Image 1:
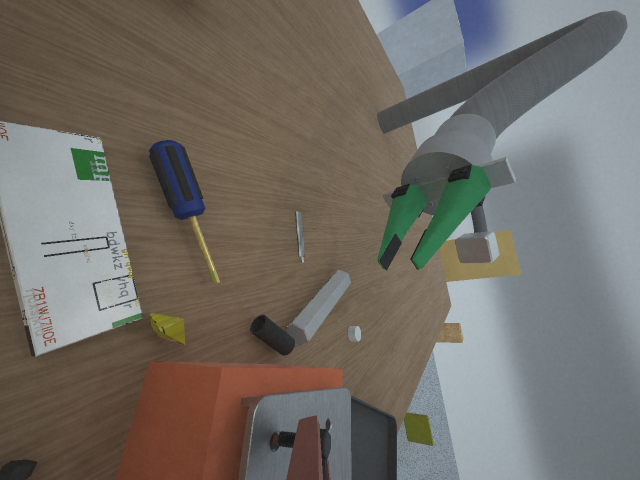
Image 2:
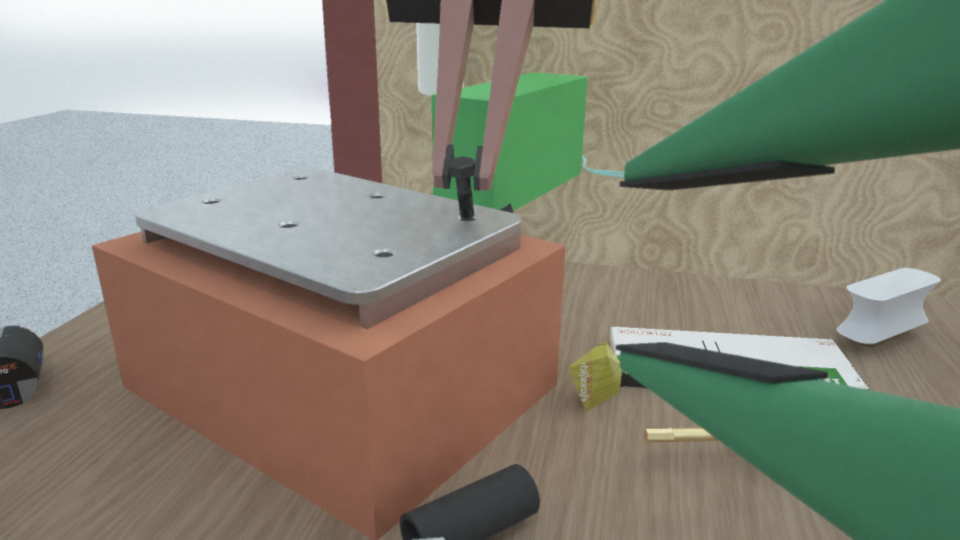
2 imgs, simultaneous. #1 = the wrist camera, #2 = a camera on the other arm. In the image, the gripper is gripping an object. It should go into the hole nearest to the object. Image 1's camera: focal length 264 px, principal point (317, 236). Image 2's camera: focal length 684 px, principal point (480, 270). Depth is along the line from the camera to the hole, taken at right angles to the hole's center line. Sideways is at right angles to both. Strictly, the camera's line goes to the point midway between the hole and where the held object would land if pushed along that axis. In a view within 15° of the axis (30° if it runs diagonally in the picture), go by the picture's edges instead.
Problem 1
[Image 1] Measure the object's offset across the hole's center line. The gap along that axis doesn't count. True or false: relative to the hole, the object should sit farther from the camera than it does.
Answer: False
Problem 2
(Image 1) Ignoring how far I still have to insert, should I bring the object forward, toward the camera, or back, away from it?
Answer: I should bring it forward.
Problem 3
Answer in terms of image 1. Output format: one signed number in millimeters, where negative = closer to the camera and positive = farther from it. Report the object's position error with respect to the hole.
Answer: 1.3
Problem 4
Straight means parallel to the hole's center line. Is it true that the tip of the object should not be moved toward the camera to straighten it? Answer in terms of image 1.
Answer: Yes
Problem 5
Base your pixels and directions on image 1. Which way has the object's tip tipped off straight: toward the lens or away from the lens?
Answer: Toward the lens, by 12°.
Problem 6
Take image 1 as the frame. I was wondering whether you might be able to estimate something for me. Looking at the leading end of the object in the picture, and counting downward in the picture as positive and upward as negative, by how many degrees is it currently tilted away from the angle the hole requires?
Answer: +6°
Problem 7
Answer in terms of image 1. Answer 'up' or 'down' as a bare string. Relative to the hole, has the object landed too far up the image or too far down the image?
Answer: up
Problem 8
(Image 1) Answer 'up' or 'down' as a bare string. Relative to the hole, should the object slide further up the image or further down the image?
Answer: down
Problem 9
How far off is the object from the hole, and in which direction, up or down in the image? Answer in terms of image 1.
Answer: 1.4 mm up
